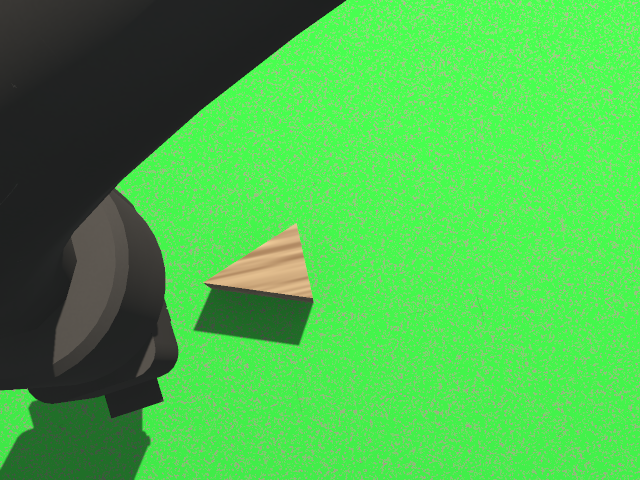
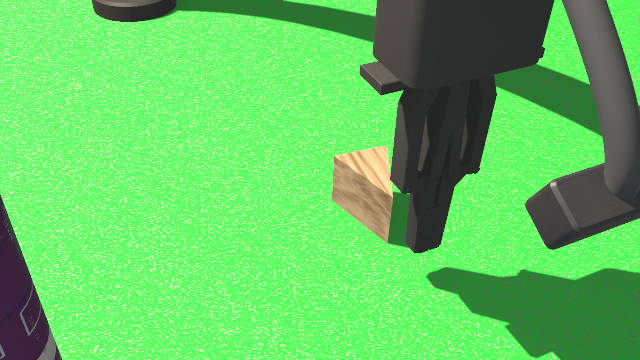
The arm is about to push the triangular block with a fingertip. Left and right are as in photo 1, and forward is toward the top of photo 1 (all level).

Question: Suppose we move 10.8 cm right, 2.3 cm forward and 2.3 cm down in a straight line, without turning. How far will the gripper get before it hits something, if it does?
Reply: About 2.4 cm
